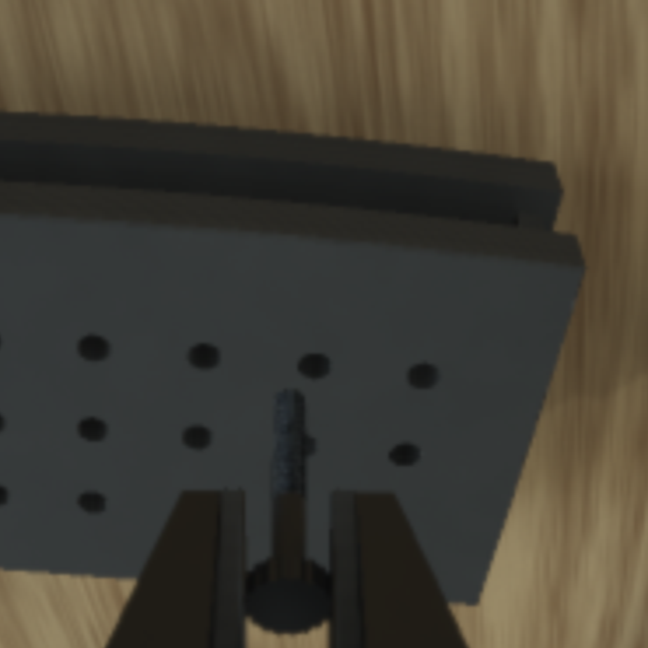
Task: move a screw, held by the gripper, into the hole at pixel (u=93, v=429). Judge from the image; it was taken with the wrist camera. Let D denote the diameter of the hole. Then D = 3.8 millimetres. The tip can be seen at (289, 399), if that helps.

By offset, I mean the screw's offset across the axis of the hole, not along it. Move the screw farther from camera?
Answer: Yes
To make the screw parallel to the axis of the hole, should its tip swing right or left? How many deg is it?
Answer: 0°
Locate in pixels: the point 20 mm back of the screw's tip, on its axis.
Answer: (288, 563)
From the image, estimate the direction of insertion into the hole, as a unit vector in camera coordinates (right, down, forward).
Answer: [0.02, -0.74, 0.67]
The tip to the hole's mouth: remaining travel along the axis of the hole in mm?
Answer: 22.0 mm
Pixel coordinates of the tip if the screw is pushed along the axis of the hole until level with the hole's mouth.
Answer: (290, 262)
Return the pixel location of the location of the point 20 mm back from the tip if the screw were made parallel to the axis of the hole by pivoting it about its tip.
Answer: (288, 562)
